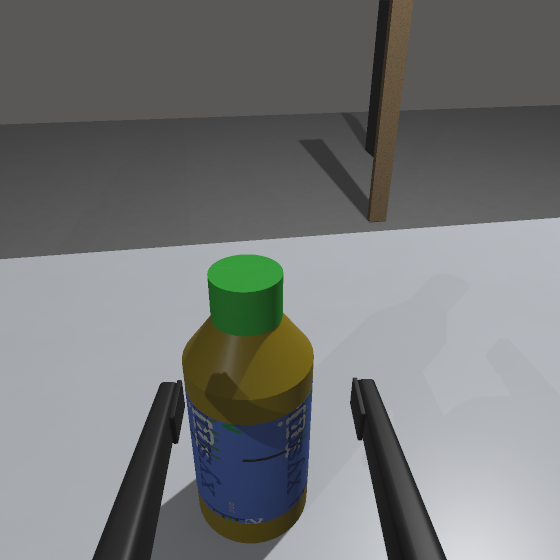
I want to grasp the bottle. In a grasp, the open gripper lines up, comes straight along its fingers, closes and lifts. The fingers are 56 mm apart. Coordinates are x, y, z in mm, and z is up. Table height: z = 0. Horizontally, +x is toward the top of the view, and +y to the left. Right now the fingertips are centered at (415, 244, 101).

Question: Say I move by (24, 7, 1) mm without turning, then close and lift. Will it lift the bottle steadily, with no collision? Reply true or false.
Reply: false
